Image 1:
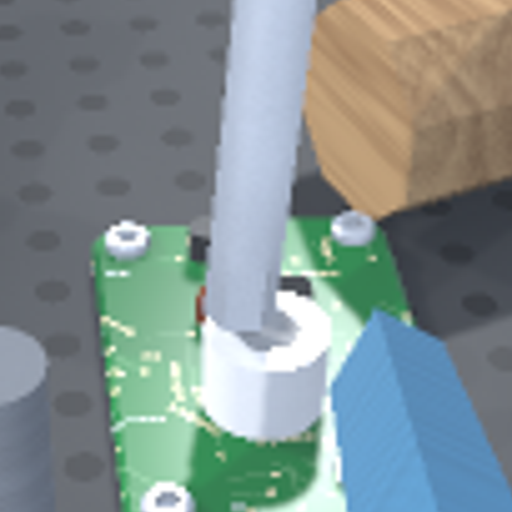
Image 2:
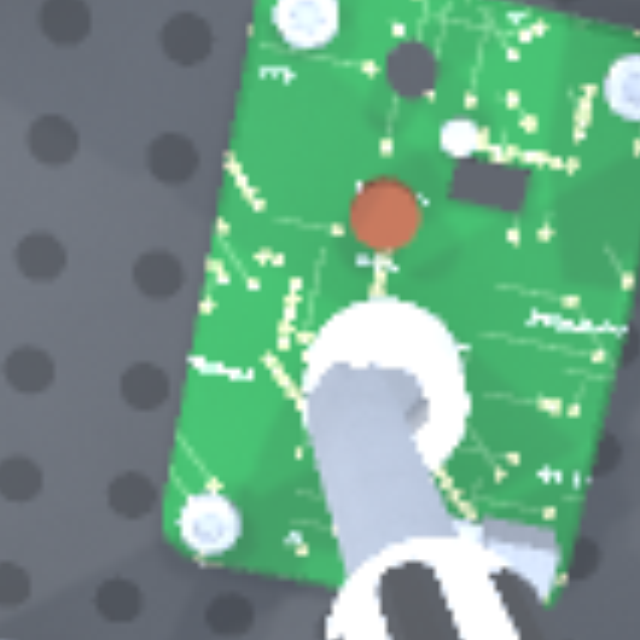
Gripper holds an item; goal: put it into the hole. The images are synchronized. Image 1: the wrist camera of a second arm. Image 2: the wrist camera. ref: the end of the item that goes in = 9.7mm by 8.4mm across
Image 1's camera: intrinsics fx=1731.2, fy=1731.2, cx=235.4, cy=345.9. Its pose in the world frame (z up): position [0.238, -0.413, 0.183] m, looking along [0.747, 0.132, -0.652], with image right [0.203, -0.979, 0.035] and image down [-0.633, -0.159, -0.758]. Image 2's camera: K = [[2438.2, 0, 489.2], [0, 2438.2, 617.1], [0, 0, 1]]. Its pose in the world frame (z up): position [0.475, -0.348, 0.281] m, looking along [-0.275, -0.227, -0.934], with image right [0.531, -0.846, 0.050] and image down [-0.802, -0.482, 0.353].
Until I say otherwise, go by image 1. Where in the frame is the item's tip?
[238, 316]
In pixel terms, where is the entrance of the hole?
[267, 328]
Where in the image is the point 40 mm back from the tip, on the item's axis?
[269, 47]
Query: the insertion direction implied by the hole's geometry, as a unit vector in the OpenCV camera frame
[-0.04, 0.76, 0.65]
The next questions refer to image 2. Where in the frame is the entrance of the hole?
[385, 406]
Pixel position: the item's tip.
[348, 403]
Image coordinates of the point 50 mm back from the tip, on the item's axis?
[394, 530]
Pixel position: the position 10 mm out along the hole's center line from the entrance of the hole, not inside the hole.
[386, 433]
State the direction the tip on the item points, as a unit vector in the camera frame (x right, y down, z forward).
[-0.13, -0.30, 0.94]
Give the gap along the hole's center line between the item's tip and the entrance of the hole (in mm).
2 mm
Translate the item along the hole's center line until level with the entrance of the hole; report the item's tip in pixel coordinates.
[348, 397]
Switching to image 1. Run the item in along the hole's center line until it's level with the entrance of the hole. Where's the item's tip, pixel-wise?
[237, 329]
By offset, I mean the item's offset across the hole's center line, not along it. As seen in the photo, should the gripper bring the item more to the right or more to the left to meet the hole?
It should bring it more to the right.
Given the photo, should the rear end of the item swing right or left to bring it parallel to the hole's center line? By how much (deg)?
left, 3 degrees
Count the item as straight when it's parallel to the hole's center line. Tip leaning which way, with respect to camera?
Toward the camera.
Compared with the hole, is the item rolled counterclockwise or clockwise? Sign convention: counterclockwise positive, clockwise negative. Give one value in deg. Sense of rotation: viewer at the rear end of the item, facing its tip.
-3
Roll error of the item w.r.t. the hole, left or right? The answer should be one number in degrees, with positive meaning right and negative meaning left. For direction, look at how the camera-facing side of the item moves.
-3
